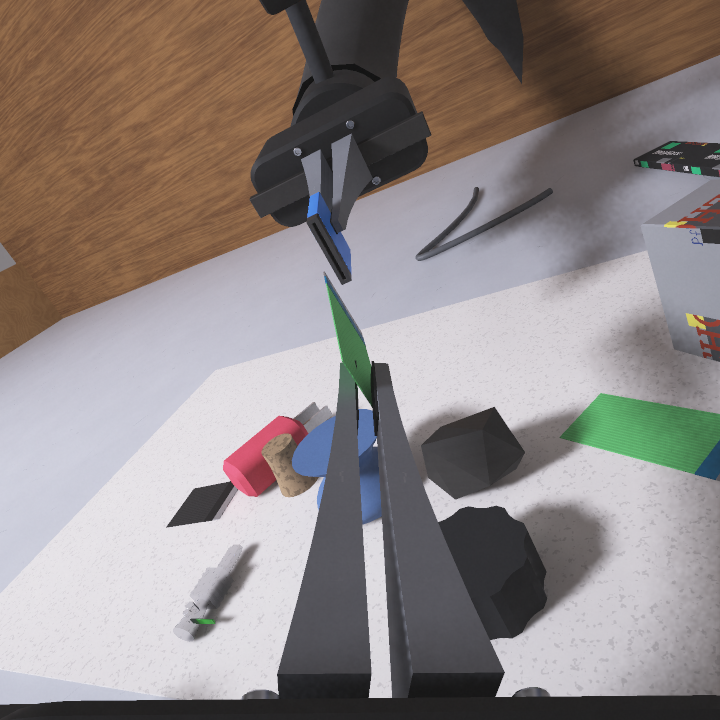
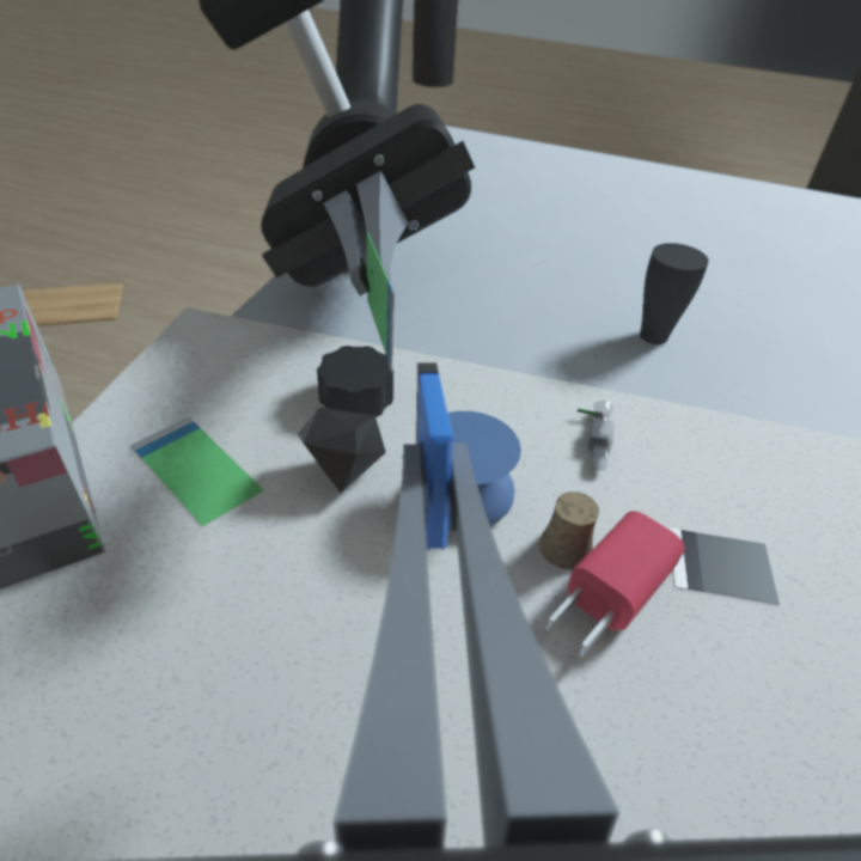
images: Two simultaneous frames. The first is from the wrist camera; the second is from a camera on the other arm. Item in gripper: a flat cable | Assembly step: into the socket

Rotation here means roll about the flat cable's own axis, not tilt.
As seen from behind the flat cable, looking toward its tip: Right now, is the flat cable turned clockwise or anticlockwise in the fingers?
anticlockwise
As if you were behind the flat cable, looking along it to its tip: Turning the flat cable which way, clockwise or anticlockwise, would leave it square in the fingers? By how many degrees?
30° clockwise
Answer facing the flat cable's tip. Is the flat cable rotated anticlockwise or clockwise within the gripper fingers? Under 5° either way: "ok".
clockwise
